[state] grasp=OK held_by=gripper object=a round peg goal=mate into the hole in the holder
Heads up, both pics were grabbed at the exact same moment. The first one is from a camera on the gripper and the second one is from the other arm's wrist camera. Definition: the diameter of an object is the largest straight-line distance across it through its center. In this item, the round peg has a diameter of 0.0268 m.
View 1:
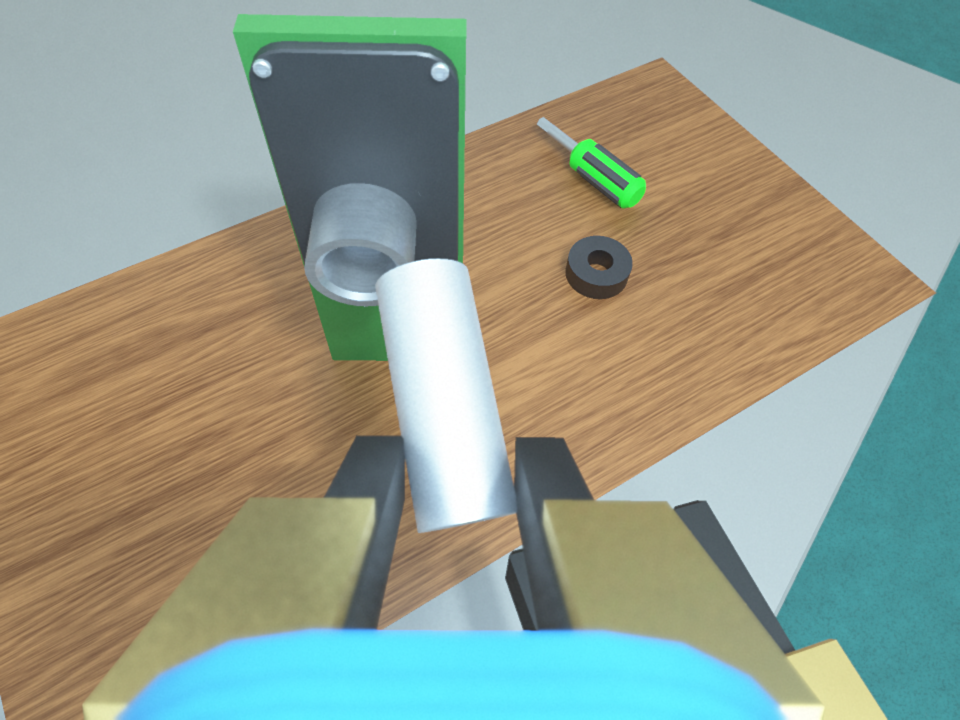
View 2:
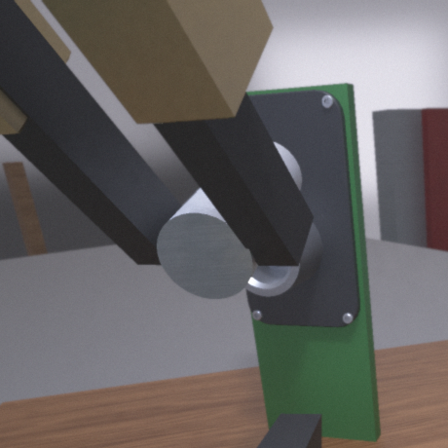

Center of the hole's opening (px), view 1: (359, 274)
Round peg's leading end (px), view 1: (422, 279)
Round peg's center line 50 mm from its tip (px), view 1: (455, 451)
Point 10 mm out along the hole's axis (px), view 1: (356, 297)
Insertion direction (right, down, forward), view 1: [0.00, -0.86, 0.52]
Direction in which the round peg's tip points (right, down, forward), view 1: [-0.20, -0.95, 0.26]
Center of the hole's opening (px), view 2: (261, 256)
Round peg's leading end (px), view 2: (266, 175)
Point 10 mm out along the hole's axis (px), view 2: (250, 260)
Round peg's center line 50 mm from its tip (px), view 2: (225, 230)
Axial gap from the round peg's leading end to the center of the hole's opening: 30 mm
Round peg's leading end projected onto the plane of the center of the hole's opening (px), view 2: (301, 170)
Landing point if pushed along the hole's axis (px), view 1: (426, 201)

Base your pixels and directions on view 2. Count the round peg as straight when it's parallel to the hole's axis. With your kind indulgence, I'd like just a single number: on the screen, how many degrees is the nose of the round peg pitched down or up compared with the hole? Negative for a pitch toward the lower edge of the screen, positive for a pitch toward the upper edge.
+17.6°

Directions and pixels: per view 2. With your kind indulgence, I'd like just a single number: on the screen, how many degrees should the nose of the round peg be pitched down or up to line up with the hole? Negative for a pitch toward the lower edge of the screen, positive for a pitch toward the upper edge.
-17.6°

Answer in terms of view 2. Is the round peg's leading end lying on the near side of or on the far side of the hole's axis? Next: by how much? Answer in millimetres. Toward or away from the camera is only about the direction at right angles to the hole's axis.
Near side, 32 mm

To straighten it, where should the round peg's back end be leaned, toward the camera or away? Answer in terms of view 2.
It should be leaned away from the camera.

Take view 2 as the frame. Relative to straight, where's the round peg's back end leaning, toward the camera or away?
It's leaning toward the camera.

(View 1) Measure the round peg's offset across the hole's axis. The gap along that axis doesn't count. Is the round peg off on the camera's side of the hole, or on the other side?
the camera's side
